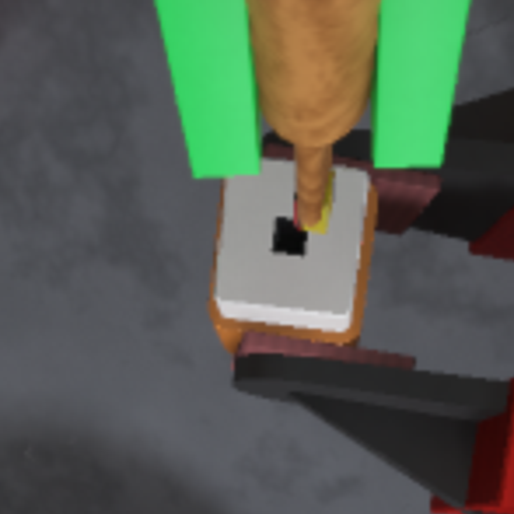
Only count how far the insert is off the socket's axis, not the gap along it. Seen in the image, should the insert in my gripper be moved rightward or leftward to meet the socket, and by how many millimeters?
Leftward, 3.0 mm
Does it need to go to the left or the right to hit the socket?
left
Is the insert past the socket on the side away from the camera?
No
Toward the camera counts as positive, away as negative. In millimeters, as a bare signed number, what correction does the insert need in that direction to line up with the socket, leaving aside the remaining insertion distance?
-0.7
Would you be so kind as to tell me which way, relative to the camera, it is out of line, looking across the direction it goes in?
Toward the camera
